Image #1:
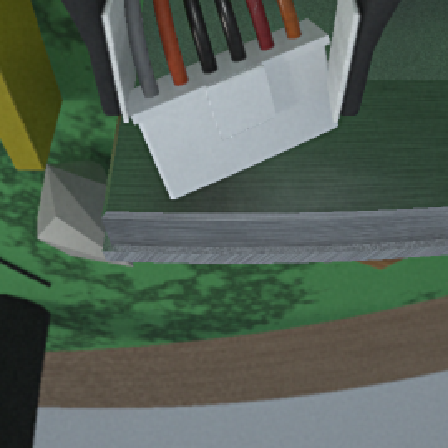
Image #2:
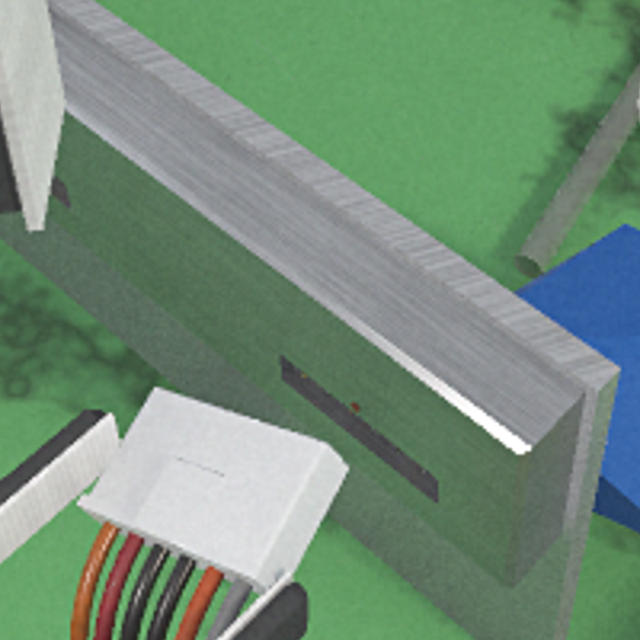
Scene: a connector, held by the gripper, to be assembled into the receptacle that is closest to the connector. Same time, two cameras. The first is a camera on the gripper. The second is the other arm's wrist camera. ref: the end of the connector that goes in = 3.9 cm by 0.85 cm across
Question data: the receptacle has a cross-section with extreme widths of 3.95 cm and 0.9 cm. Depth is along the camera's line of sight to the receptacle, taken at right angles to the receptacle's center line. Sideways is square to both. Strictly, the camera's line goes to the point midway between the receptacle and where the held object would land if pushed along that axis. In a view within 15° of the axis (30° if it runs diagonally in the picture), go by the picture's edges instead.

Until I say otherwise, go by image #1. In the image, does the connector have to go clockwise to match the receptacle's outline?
Yes.

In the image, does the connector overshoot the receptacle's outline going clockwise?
No.

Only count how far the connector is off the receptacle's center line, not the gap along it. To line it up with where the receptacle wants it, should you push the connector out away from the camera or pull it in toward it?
Push out

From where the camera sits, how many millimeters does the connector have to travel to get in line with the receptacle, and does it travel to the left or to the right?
1.7 mm, to the left

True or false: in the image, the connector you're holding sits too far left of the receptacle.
False

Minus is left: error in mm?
1.7 mm

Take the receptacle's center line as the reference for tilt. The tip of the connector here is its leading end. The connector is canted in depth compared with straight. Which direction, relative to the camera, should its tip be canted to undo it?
Away from the camera

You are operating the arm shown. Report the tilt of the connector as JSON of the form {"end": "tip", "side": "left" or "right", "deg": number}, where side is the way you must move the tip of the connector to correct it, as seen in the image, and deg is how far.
{"end": "tip", "side": "left", "deg": 14}

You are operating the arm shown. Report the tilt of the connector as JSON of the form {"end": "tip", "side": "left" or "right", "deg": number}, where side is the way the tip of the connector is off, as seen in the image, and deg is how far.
{"end": "tip", "side": "right", "deg": 14}

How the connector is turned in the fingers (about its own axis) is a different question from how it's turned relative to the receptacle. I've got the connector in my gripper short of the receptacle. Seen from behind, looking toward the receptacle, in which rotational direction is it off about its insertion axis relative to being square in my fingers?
Counter-clockwise

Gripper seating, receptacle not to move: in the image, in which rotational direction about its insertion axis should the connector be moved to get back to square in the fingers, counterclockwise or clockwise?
Clockwise
